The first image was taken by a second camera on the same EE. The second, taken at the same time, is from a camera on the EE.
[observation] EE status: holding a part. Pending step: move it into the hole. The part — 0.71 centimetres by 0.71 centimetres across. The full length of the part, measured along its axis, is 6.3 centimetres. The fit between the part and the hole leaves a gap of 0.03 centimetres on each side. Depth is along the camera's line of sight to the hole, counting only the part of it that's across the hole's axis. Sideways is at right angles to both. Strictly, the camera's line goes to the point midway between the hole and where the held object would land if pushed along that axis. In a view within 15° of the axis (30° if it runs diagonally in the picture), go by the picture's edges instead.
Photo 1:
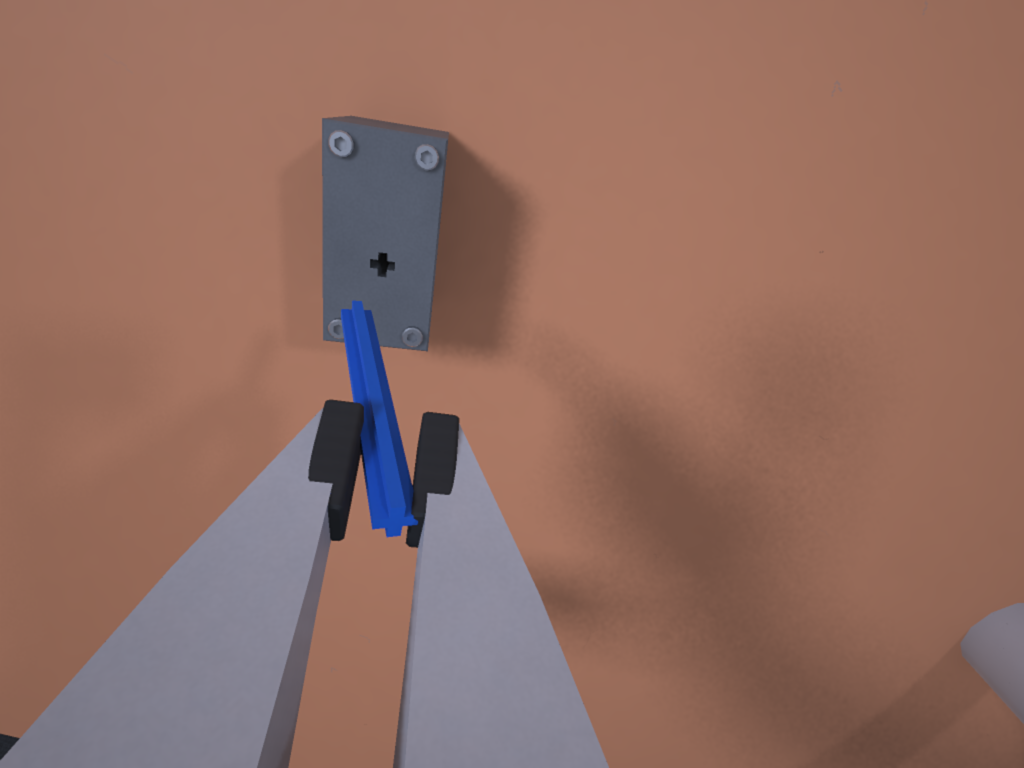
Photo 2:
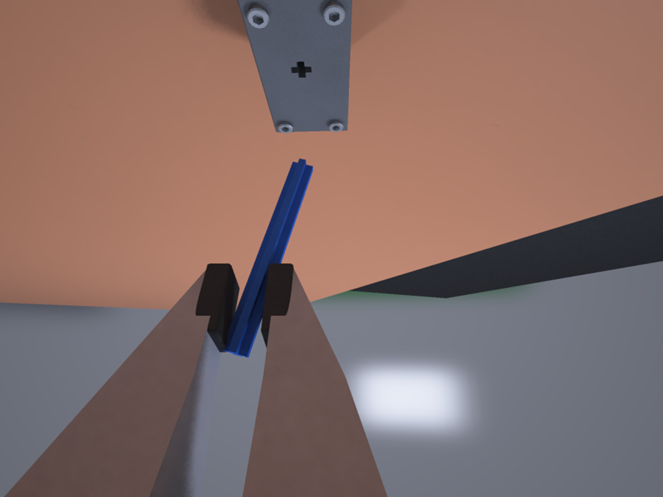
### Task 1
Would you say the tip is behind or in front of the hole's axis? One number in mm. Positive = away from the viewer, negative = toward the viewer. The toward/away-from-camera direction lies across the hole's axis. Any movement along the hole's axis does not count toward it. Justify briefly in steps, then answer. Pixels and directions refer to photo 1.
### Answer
Photo 1: tip at (356, 313), hole at (382, 264)
Photo 2: tip at (303, 165), hole at (301, 69)
Let g be the gap along the axis, d the offset away from photo 1's camera, and s the offset to the right in photo 1
s ≈ -1.0 mm
In photo 1 it looks 13.4 mm out along the axis: 0.29 g + 0.96 d + 0.01 s = 13.4
In photo 2 it looks 28.6 mm out along the axis: 0.72 g - 0.67 d - 0.15 s = 28.6
Solving: g = 41.0 mm, d = 1.6 mm
Answer: 1.6
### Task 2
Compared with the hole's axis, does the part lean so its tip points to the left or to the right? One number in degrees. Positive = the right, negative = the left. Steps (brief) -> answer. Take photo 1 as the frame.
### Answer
Tip at (356, 313)
50 mm back along its center line: (384, 460)
If it were straight, that would be at (306, 421)
The difference has a component of 88.6 px to the right
At about 6.13 px/mm, that's 88.6 / 6.13 = 14.5 mm
Its tail end leans asin(14.5 / 50) = 17° that way, so its tip points to the left
Answer: -17
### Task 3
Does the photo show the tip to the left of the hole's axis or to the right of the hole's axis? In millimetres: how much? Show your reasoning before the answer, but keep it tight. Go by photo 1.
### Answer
Tip at (356, 313), hole at (382, 264)
Gap along the axis ≈ 41.0 mm
Pushed straight in, it lands at (377, 268)
Its miss has a component of 3.4 px to the left
Scale that way ≈ 3.36 px/mm
Offset = 3.4 / 3.36 = 1.0 mm
Answer: Left, 1.0 mm
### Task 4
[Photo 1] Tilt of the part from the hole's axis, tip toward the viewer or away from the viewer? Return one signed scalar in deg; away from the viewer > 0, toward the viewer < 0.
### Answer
-4
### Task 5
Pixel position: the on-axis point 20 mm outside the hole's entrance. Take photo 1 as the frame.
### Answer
(374, 283)
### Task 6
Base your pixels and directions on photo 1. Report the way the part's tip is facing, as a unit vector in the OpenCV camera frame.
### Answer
[-0.30, -0.62, 0.73]
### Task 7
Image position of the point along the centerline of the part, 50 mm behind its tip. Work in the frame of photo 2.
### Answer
(252, 305)
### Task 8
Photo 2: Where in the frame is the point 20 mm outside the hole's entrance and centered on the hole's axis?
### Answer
(300, 115)
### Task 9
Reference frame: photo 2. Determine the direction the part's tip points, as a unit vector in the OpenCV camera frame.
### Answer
[0.26, -0.88, 0.40]
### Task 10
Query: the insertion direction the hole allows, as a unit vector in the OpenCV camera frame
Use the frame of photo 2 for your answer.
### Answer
[0.00, -0.96, 0.27]
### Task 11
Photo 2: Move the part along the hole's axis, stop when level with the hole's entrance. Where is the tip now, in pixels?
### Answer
(305, 67)
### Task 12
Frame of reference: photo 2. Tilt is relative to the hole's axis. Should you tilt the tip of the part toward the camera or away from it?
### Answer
toward
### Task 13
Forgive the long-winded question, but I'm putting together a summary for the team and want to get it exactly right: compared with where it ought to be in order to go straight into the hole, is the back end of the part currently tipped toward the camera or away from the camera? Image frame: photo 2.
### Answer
Toward
